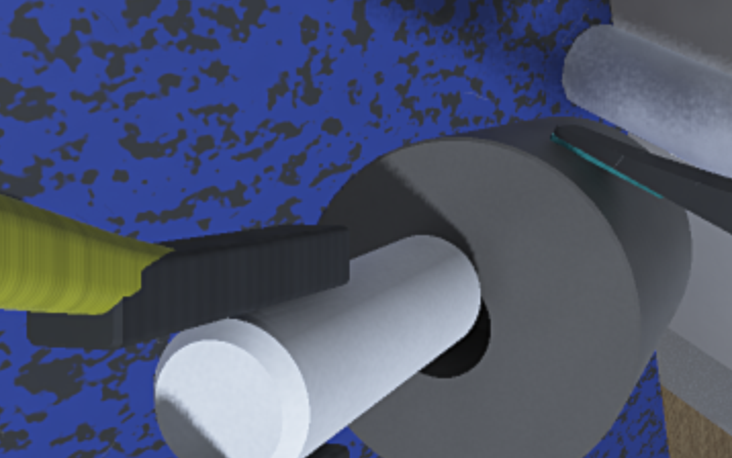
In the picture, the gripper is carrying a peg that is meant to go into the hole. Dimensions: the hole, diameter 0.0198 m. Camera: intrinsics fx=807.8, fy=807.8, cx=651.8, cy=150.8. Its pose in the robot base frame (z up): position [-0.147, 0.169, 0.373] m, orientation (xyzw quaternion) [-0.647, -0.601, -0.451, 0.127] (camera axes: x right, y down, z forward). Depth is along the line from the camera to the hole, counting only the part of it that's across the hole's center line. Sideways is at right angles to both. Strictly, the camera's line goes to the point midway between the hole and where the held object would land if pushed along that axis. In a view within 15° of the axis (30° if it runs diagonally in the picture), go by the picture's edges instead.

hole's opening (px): (438, 324)
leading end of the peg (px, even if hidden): (431, 289)
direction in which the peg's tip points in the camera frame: [0.18, -0.09, 0.98]
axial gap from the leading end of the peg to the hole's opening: 3.6 mm
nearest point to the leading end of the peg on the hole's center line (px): (428, 330)
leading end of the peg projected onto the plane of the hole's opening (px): (440, 283)
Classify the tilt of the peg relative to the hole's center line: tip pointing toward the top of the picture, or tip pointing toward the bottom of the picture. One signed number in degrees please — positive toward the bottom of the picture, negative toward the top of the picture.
0.3
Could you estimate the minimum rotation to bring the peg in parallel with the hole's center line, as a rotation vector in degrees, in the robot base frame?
[0, 0, 1]
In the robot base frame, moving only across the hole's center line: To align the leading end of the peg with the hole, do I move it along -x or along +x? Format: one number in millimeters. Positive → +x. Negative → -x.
7.0
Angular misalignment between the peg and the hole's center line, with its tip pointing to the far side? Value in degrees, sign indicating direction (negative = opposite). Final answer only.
1.0
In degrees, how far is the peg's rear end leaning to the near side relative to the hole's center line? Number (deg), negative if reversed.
1.0
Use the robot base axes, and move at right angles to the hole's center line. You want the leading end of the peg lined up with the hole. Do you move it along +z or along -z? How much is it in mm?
+z, 1.8 mm
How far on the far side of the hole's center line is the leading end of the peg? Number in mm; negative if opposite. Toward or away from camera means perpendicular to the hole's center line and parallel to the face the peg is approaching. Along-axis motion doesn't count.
-4.6
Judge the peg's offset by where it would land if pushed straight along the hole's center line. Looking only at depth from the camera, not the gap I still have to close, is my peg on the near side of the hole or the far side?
It's on the near side.
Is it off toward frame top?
Yes
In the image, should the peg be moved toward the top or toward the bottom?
Bottom
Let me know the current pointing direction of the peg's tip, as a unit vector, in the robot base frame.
[0.32, 0.84, -0.45]
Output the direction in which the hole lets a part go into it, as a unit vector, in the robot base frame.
[0.30, 0.84, -0.44]
